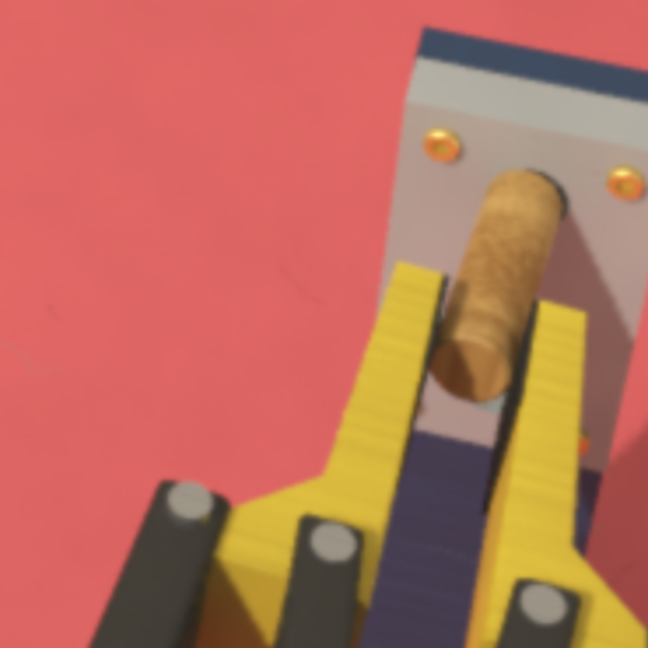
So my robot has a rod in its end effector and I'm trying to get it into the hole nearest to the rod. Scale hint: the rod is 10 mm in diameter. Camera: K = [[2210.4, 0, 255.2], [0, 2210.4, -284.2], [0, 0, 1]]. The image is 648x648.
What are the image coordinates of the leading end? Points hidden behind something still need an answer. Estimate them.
(524, 199)
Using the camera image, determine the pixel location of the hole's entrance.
(529, 199)
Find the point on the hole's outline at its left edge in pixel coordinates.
(489, 191)
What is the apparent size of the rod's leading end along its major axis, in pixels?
70 px
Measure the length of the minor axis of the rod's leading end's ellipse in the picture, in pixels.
55 px
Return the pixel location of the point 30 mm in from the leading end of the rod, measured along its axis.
(476, 347)
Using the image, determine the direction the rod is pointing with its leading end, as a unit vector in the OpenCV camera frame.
[0.30, -0.40, 0.87]
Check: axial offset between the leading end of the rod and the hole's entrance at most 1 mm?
Yes
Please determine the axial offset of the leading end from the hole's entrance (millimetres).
1 mm
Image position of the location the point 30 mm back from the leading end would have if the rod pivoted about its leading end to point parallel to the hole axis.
(492, 369)
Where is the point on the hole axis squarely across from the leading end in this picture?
(528, 203)
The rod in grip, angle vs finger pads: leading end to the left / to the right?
Right
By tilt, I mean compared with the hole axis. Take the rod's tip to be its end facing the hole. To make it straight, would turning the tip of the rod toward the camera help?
Yes
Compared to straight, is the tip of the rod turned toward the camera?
No
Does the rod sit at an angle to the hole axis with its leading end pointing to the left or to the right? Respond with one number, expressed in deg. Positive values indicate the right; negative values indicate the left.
5
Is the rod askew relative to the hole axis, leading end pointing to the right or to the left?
Right
